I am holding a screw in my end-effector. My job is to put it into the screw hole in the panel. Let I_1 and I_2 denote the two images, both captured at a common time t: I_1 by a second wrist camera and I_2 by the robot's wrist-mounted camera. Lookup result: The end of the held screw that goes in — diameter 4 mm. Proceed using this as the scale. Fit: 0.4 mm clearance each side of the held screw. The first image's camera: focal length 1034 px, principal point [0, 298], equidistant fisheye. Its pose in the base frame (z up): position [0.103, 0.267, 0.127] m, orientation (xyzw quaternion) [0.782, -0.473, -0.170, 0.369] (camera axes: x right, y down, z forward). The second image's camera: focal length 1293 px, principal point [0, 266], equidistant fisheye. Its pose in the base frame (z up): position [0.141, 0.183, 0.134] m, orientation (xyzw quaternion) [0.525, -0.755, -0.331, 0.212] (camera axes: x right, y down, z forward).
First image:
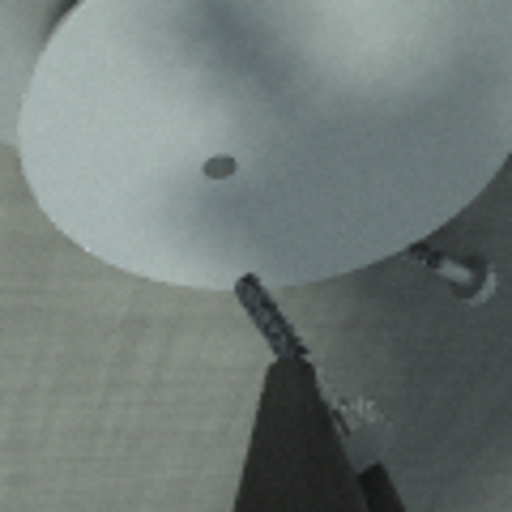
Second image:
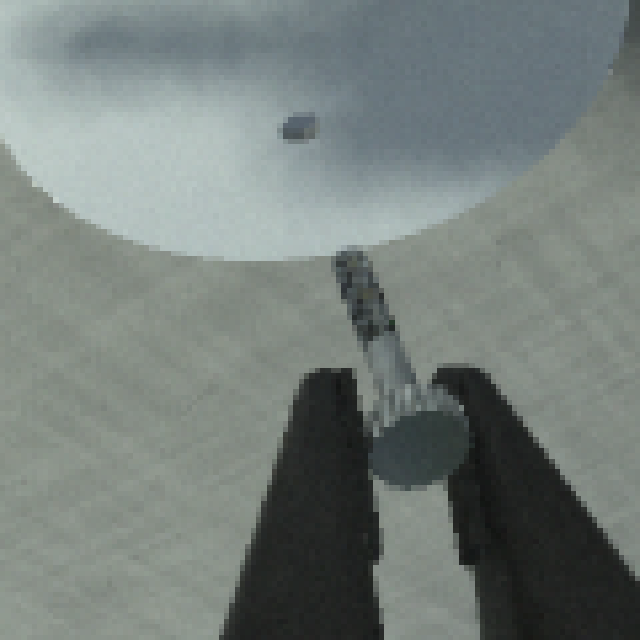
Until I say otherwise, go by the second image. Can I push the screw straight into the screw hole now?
No. Swing the screw's rear end 5.3 deg to the left and 19.4 deg further from the camera, pivoting on its tip. Shift the screw 0.0020 m to the left and 0.0010 m nearer to the camera. Then push it straight in.
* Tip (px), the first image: [246, 284]
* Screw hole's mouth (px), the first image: [219, 167]
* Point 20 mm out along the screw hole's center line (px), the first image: [241, 284]
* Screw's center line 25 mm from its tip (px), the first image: [338, 421]
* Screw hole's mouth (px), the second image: [300, 128]
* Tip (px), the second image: [349, 262]
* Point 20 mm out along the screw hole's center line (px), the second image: [331, 270]
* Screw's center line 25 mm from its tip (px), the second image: [408, 415]
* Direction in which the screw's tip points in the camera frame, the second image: [0.00, -0.56, 0.83]
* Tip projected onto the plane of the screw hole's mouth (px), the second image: [318, 129]
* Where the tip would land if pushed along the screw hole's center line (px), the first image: [225, 176]
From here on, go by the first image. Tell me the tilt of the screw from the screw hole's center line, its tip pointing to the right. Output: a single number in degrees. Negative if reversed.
-18.1
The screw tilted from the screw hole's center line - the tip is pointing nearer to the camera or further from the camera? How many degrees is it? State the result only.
Further, 9.0 deg
